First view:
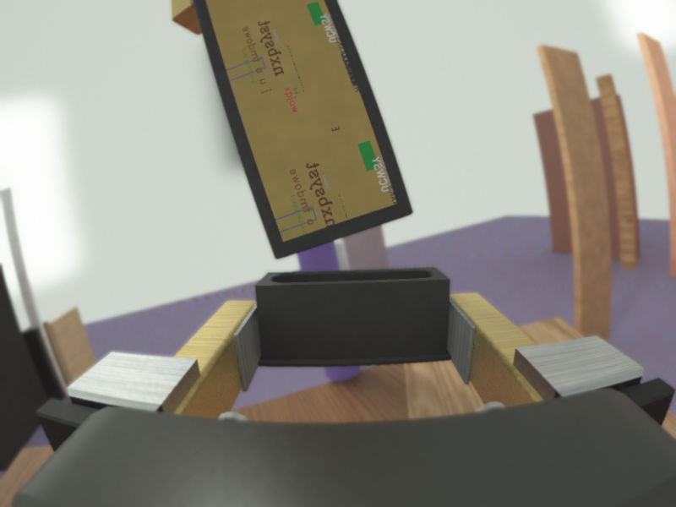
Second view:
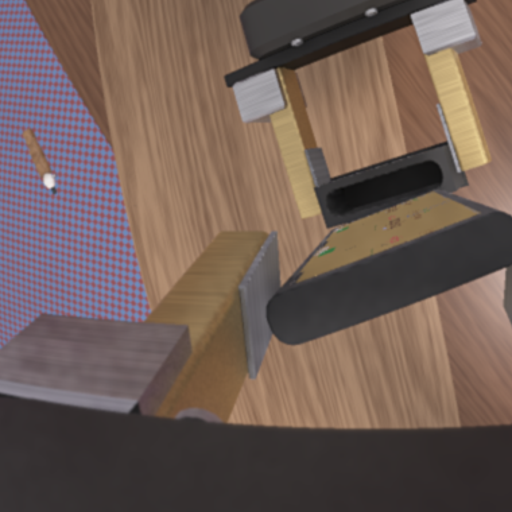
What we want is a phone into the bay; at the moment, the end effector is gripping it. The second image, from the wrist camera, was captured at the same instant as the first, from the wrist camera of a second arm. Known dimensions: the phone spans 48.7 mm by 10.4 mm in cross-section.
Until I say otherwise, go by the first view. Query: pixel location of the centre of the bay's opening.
(352, 276)

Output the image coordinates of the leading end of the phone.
(344, 235)

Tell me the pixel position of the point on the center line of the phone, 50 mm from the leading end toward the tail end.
(296, 94)

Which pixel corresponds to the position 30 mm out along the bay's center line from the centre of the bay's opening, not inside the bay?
(349, 176)

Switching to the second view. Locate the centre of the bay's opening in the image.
(382, 189)

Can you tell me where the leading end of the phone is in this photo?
(389, 222)

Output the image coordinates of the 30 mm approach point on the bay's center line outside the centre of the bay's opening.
(359, 201)

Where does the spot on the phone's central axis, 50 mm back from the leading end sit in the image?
(390, 237)

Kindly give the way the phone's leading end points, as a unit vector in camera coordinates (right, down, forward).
[0.01, -0.01, 1.00]

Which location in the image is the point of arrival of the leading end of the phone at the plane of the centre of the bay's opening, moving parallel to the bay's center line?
(396, 216)

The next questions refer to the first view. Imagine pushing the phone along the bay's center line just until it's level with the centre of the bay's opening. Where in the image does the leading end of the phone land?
(345, 268)

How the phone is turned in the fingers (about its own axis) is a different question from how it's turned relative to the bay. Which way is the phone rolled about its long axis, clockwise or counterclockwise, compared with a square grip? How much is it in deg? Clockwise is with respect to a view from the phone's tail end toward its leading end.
Counterclockwise, 21°

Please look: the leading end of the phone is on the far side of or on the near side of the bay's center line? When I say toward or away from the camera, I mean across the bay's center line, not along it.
Far side

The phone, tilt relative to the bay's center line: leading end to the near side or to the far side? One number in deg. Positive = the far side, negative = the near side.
1

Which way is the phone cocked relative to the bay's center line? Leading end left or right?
Right

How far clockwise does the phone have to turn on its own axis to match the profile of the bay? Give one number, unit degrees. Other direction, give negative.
3

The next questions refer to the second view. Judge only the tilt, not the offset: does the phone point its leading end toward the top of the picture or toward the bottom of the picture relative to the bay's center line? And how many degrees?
Down, 6°

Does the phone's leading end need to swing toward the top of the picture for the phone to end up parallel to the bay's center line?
Yes
